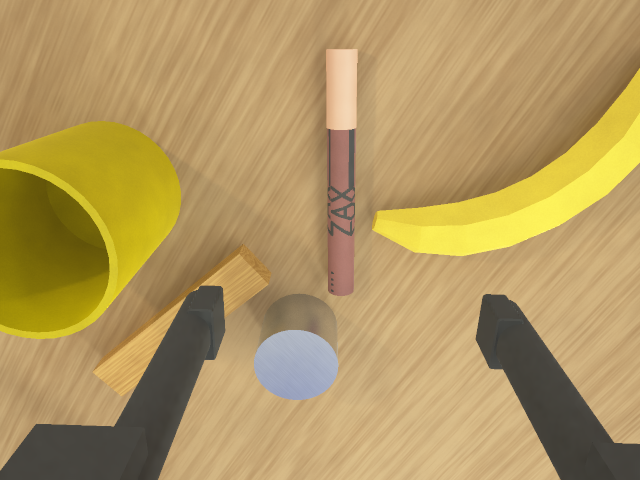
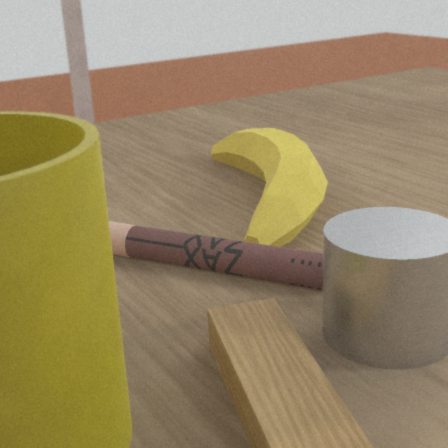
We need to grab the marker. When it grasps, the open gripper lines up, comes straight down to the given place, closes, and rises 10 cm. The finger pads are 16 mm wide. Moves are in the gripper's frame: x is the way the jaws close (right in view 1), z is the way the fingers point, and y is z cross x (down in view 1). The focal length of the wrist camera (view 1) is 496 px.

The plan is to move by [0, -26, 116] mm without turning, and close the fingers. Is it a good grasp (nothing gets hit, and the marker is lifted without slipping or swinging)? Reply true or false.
false
